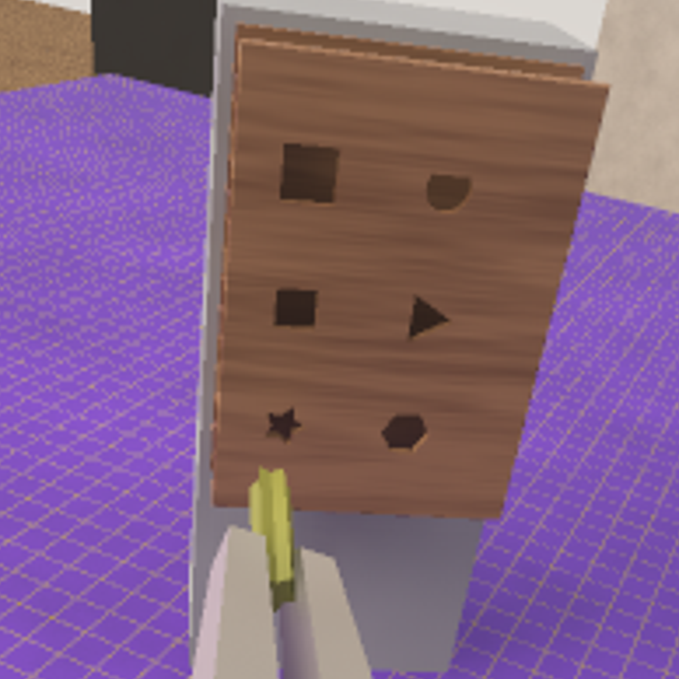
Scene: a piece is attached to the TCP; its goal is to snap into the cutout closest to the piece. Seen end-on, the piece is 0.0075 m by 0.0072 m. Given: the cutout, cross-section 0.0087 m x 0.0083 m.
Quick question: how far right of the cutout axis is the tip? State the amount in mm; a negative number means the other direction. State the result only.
-4.0
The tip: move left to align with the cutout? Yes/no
no
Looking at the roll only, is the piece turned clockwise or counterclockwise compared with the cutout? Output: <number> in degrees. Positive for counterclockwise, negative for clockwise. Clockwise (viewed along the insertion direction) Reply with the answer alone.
-16
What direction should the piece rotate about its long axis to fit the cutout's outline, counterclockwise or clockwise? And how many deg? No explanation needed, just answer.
16 deg counterclockwise
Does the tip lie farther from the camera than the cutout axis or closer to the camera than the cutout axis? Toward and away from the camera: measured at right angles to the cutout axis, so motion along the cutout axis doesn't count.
farther
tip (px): (270, 482)
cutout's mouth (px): (283, 426)
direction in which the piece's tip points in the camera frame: [-0.08, -0.59, 0.81]
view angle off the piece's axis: 29 deg
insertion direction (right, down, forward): [-0.11, -0.61, 0.79]
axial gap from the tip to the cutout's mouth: 14.6 mm
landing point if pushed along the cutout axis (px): (266, 445)
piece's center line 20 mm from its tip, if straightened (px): (277, 540)
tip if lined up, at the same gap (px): (289, 462)
